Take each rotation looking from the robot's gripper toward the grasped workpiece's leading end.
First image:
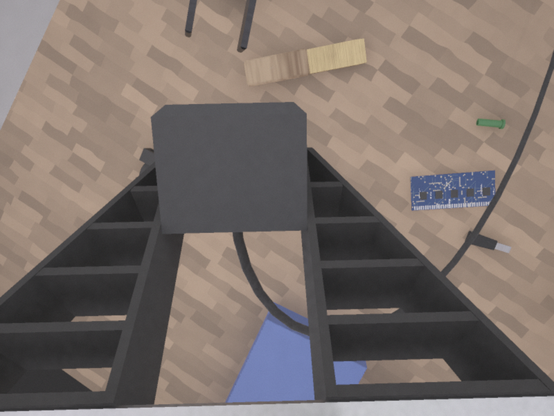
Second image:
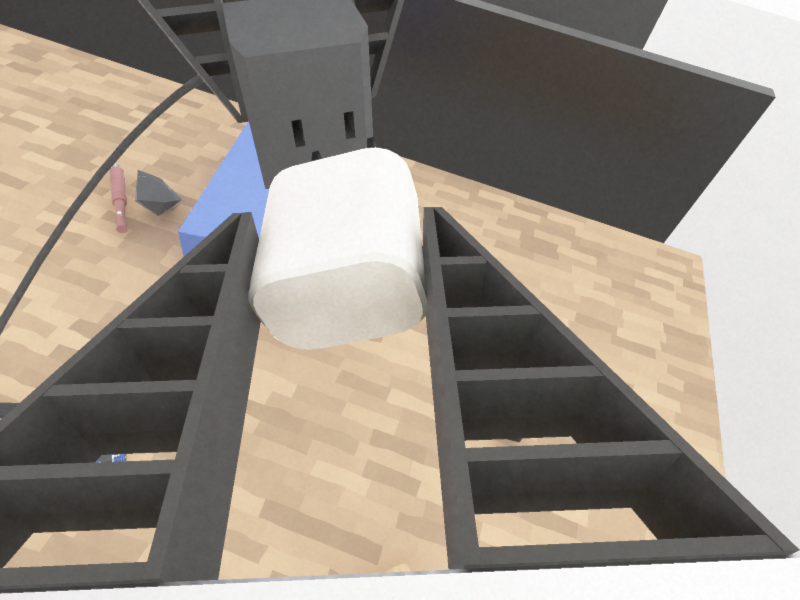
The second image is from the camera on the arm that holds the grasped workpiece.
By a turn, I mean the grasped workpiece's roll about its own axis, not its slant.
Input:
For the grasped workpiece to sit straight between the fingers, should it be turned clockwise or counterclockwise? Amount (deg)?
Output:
Clockwise, 14°
